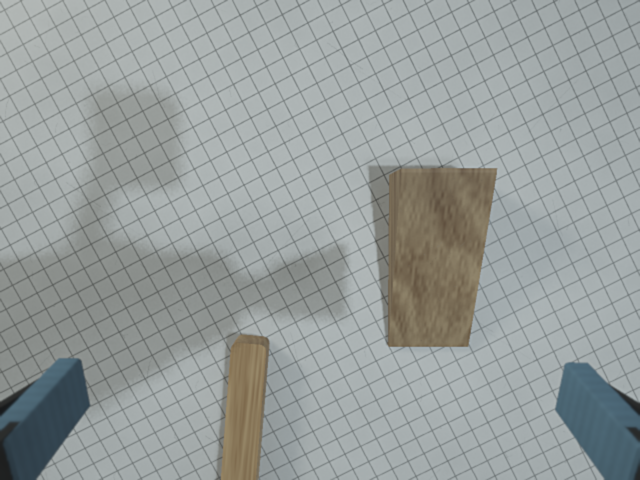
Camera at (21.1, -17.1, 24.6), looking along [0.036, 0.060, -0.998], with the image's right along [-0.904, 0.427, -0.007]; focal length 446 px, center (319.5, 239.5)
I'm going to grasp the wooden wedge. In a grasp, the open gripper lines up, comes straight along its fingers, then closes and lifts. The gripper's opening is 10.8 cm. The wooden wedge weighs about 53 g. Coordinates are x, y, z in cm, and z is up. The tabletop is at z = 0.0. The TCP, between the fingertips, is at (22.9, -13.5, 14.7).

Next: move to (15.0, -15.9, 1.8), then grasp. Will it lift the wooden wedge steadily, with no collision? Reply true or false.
true

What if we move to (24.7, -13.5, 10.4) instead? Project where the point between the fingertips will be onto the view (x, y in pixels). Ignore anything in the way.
(270, 356)

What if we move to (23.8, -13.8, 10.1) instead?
(293, 334)

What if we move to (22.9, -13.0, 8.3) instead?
(327, 327)
